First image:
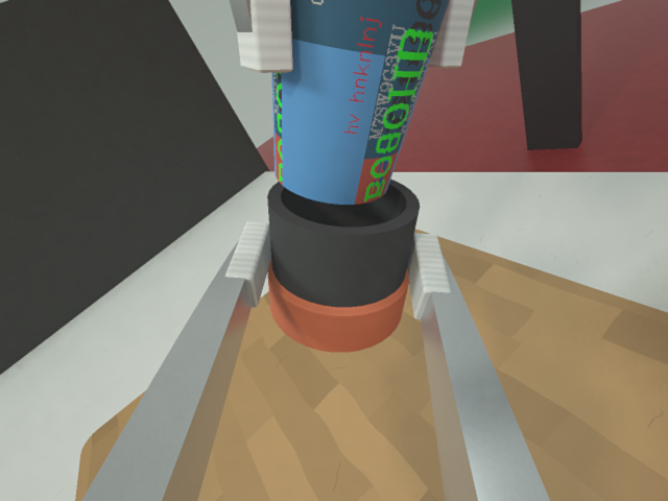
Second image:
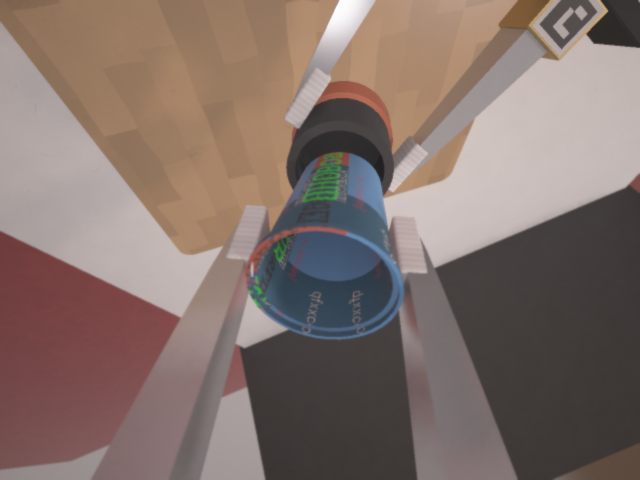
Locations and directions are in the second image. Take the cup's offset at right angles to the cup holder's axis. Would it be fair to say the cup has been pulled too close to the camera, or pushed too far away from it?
pushed

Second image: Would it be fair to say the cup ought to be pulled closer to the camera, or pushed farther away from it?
pulled

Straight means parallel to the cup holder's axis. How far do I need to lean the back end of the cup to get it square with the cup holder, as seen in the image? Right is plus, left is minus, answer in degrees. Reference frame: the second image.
3.0°

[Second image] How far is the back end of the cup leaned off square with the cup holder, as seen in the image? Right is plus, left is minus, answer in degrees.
-3.0°

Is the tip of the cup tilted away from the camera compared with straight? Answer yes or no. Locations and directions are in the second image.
yes

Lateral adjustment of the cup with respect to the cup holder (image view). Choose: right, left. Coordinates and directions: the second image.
Left

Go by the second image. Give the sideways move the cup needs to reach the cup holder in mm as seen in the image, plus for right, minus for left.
-0.7 mm
